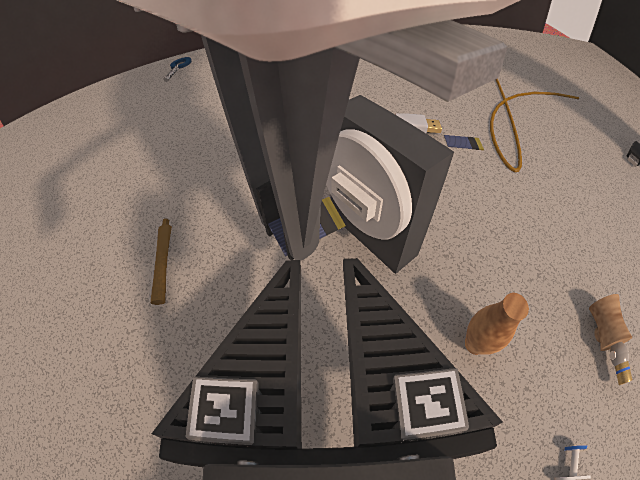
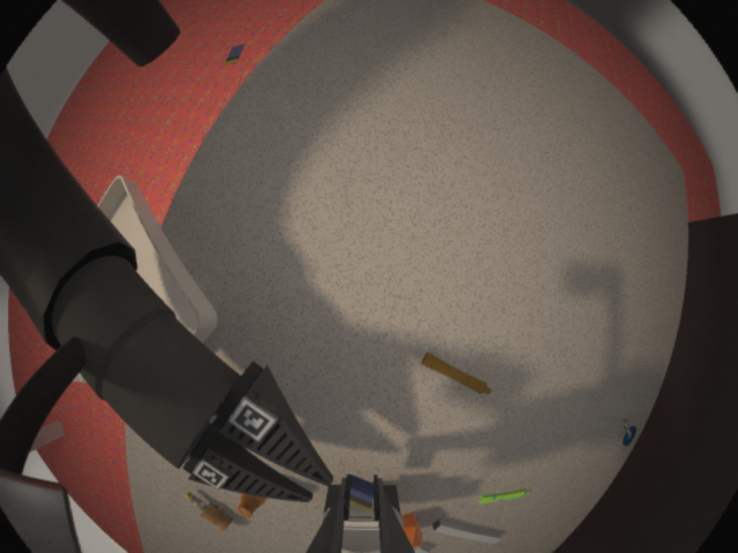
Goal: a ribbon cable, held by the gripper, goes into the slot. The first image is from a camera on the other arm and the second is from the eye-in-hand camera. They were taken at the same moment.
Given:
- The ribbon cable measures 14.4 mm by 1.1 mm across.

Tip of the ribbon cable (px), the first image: (336, 211)
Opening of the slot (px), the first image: (348, 199)
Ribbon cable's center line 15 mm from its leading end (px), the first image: (307, 225)
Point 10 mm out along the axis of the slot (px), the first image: (330, 210)
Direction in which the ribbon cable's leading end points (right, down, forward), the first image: [0.79, -0.40, 0.46]
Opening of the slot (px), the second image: (359, 516)
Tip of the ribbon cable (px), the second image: (360, 506)
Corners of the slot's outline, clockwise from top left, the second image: (347, 515), (372, 515), (372, 517), (347, 517)
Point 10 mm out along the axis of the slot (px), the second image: (359, 506)
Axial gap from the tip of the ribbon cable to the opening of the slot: 6.4 mm
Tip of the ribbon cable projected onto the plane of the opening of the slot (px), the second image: (360, 513)
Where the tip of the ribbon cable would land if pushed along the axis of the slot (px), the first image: (348, 204)
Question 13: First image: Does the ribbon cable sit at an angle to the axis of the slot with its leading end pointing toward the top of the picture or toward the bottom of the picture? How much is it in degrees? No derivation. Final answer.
6.8 degrees down
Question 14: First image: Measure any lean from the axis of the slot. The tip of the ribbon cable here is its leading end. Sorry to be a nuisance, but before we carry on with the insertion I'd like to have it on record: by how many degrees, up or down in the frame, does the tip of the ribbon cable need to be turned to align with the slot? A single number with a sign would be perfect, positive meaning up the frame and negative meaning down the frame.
+6.8°
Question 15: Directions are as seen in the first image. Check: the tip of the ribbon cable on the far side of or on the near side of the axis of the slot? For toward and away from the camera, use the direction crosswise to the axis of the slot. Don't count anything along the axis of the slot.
Far side
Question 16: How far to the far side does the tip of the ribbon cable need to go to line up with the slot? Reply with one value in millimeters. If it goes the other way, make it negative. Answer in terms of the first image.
-2.9
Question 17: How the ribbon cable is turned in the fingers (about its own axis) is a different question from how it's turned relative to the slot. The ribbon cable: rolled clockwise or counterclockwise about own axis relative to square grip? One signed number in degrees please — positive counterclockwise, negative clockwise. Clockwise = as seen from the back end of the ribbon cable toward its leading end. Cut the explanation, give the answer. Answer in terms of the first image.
-27.8
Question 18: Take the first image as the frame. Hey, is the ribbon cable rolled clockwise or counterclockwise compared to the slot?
Clockwise
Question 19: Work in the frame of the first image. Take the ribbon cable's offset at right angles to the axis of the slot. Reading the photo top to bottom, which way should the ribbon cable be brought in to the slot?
Toward the top
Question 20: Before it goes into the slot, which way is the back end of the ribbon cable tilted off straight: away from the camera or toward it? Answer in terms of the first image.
The back end is tilted 6.5° toward the camera.
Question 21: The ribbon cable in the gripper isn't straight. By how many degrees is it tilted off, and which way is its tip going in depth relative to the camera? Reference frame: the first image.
6.5°, tip away from the camera
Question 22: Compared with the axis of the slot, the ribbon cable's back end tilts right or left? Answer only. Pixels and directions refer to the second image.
Right
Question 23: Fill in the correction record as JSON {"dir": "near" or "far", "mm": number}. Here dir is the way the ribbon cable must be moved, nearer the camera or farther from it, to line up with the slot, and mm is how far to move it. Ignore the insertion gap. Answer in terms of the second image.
{"dir": "near", "mm": 3.3}
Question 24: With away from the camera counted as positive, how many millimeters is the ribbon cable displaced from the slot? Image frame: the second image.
3.3 mm
